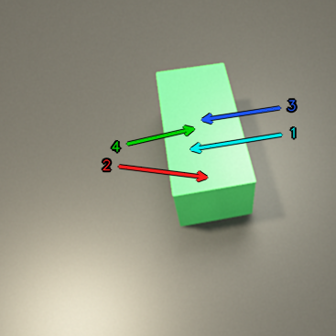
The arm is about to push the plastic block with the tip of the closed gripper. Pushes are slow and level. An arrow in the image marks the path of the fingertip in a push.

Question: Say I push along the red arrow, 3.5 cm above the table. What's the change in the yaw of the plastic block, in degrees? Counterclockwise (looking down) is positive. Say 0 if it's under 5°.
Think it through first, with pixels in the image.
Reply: The push goes from (119, 166) to (205, 177).
In the image, it goes mostly right.
The center of mass is at (202, 140). Projected to the push's height, it's at (202, 134).
The push's line passes below the center of mass.
Pushing right, below the center of mass, turns it counterclockwise.
Answer: 28
